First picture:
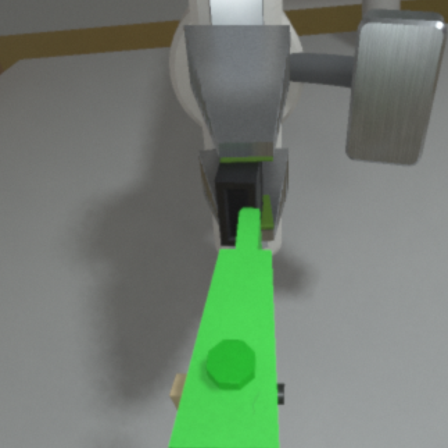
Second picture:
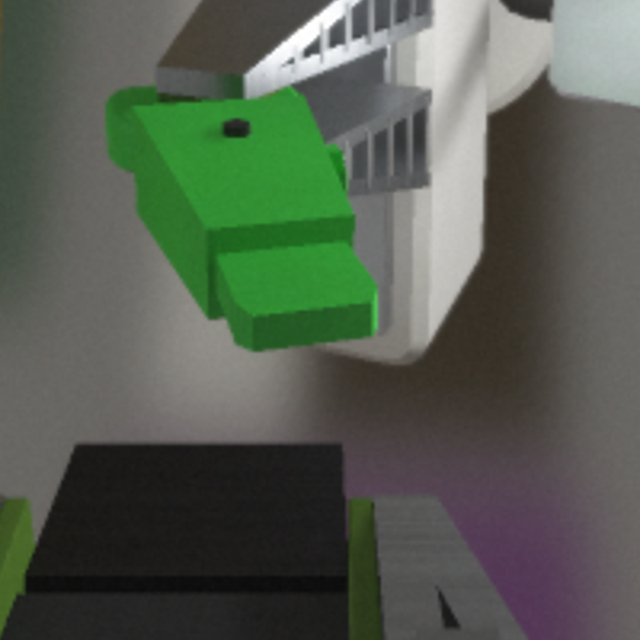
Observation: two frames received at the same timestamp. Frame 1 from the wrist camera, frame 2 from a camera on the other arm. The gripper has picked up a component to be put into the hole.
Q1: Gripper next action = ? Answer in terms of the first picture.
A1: Swing the component's rear end 3° to the left and 14° toward the viewer, pivoting on its tip. Shift the component 4.2 mm to the left and 9.2 mm away from the viewer. Then slide it straight in.
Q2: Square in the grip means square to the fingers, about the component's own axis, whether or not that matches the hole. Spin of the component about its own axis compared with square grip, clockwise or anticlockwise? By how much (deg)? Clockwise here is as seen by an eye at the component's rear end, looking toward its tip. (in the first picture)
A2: 0°
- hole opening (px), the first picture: (237, 216)
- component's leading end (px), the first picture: (252, 226)
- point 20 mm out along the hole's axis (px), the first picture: (229, 257)
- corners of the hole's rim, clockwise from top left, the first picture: (226, 191), (245, 191), (247, 238), (230, 238)
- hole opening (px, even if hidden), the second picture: (211, 502)
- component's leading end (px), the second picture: (314, 326)
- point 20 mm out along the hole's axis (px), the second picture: (231, 374)
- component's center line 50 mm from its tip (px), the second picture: (227, 165)
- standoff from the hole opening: 18.6 mm
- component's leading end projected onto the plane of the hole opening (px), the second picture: (312, 437)
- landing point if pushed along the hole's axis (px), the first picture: (257, 189)
